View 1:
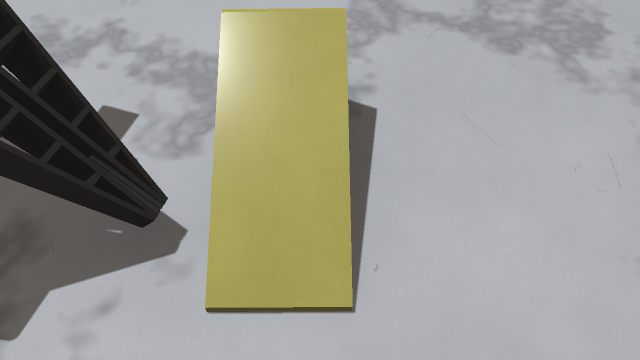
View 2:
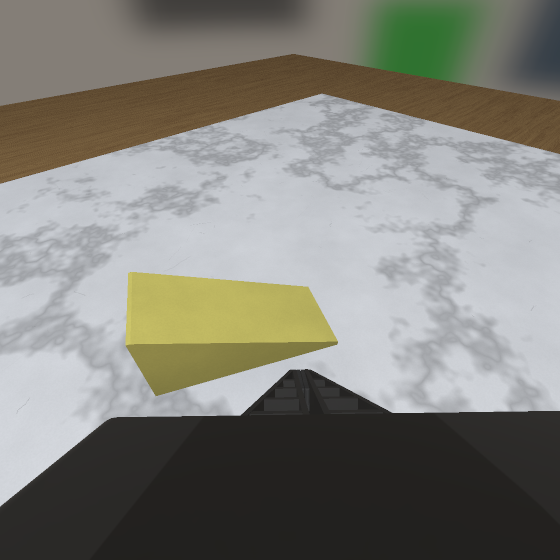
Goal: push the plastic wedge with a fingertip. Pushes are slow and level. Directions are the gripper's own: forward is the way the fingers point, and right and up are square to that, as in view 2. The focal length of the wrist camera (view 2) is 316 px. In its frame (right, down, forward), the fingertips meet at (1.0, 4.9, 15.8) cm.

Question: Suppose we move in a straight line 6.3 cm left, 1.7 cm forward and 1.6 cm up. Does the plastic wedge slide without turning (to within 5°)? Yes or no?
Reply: No

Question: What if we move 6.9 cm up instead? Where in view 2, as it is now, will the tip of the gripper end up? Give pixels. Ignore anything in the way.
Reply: (298, 240)
